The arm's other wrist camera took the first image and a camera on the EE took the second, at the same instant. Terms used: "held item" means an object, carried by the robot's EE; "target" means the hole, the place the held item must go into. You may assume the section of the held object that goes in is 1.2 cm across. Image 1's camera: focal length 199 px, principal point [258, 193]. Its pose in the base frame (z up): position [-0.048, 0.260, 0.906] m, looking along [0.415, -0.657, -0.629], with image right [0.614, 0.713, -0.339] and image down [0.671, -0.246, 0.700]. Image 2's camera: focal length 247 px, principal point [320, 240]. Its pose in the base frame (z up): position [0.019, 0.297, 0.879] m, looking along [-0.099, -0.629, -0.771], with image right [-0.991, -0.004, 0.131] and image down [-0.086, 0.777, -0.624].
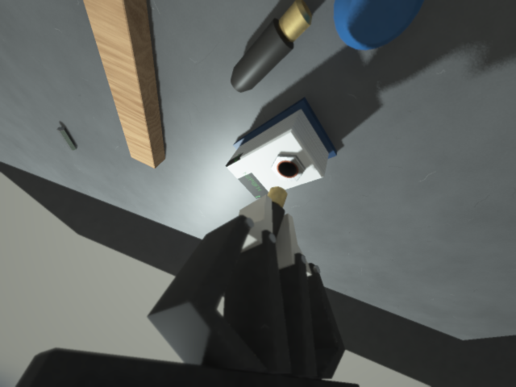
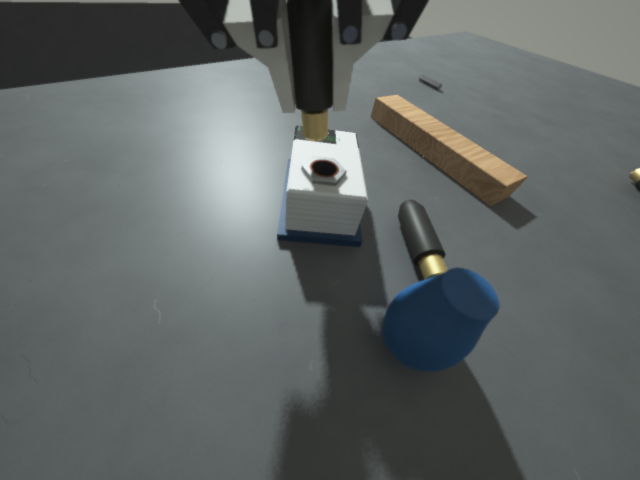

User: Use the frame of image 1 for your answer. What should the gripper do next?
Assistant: Swing the object's rear end 14 degrees nearer to the camera, pivoting on its leading end. Shift the object 9.1 mm nearer to the camera. Then guide it straight in.
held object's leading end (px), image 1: [279, 189]
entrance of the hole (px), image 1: [287, 169]
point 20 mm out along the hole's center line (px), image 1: [279, 190]
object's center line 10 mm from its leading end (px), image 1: [274, 202]
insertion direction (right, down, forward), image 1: [0.34, -0.70, 0.63]
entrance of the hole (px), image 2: [324, 168]
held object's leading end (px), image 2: [315, 138]
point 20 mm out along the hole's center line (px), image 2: [331, 129]
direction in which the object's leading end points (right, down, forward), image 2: [0.04, 0.76, 0.65]
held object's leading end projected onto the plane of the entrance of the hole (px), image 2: [313, 158]
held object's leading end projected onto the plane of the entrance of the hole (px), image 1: [283, 178]

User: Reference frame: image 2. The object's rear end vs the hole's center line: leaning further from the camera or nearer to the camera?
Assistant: further

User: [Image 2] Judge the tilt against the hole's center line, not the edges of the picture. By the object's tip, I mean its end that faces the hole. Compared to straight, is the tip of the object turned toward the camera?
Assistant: Yes
